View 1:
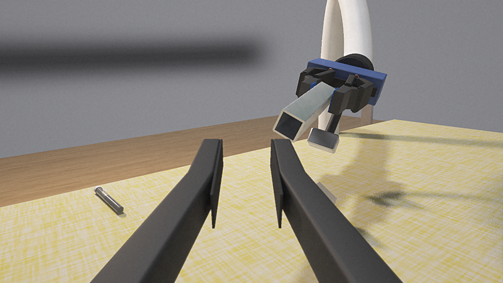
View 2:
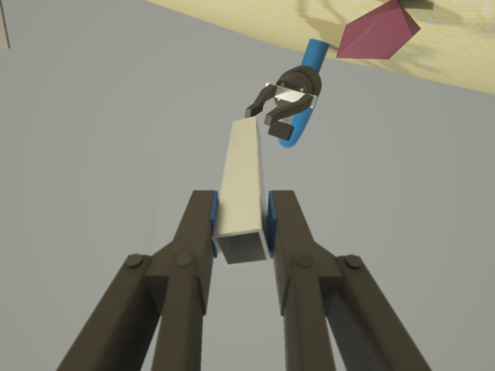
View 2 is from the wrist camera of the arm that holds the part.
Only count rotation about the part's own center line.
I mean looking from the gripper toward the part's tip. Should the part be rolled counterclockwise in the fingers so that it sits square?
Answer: No

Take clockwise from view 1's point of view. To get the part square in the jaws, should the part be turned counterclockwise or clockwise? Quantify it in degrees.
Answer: Counterclockwise, 14°
